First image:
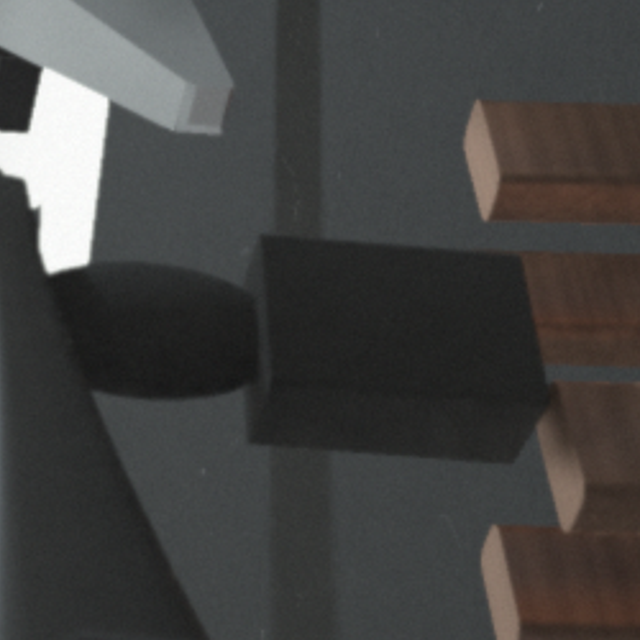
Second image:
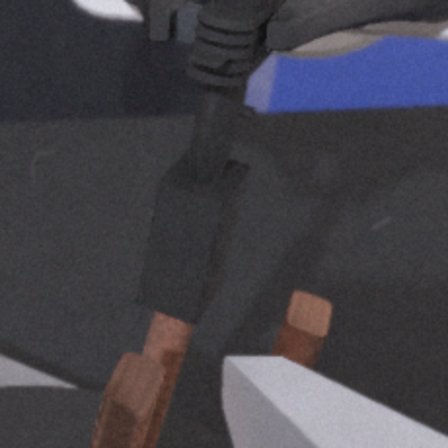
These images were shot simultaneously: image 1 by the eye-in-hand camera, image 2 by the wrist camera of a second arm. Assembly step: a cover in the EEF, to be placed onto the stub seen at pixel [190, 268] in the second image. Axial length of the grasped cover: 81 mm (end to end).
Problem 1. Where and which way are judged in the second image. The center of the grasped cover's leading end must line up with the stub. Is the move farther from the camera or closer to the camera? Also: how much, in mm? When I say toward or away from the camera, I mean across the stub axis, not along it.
11.1 mm farther
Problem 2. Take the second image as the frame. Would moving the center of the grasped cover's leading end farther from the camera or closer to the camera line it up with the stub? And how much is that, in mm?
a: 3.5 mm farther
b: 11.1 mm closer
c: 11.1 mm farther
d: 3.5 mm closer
c
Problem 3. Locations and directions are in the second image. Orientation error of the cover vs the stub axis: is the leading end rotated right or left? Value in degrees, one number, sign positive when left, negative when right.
-4
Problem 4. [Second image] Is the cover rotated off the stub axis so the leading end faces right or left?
right
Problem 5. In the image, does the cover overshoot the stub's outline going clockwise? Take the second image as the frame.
Yes.
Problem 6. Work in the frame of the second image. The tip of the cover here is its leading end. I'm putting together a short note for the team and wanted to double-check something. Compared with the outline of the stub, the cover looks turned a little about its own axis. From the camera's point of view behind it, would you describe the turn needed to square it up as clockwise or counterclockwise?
Counterclockwise
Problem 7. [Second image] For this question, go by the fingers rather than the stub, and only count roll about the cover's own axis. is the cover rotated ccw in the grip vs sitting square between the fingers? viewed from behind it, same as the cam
no
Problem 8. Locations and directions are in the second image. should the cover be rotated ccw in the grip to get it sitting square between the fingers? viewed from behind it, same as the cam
yes
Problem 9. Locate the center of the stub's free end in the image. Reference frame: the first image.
(559, 455)
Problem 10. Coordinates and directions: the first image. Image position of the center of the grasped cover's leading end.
(517, 358)
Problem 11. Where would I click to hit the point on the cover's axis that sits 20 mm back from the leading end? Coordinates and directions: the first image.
(304, 341)
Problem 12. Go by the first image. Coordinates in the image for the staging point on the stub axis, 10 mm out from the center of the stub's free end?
(445, 451)
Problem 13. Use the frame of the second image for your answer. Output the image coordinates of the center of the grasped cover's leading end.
(180, 292)
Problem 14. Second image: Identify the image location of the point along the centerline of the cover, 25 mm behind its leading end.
(206, 172)
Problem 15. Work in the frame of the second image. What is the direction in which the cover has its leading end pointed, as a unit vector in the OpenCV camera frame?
[-0.11, 0.89, 0.44]
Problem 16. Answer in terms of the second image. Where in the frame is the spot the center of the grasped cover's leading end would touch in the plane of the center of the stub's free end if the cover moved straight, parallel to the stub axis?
(178, 298)
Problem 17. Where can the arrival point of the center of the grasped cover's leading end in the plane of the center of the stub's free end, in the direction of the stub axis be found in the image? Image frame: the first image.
(531, 359)
